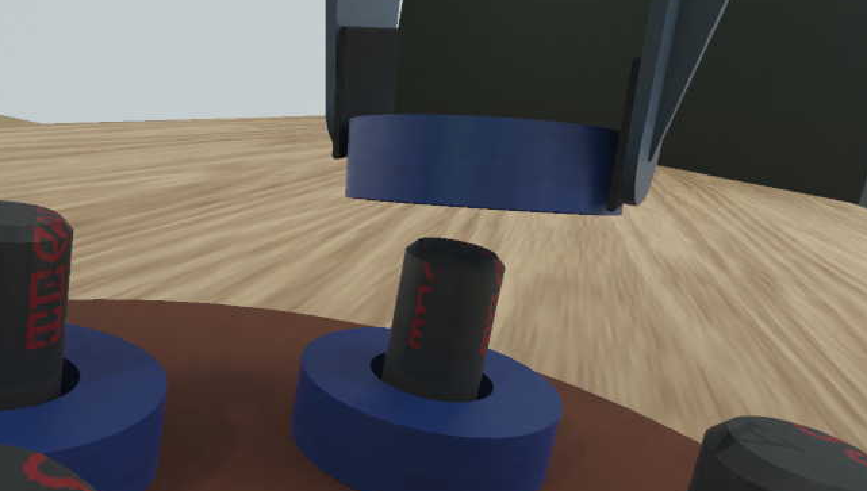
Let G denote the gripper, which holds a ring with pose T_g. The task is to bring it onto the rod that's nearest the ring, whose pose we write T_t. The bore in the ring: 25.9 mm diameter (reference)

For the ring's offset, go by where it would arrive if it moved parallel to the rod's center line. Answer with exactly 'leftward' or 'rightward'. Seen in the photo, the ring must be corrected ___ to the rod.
leftward

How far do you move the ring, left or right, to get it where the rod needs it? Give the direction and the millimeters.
2.9 mm left

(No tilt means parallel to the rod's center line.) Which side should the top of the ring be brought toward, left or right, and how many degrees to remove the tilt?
Right, 7°

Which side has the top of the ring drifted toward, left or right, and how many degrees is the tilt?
Left, 7°

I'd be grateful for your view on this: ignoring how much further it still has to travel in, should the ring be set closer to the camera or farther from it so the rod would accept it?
closer

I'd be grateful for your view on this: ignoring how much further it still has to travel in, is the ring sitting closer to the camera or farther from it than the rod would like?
farther

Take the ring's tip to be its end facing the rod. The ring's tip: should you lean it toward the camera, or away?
away
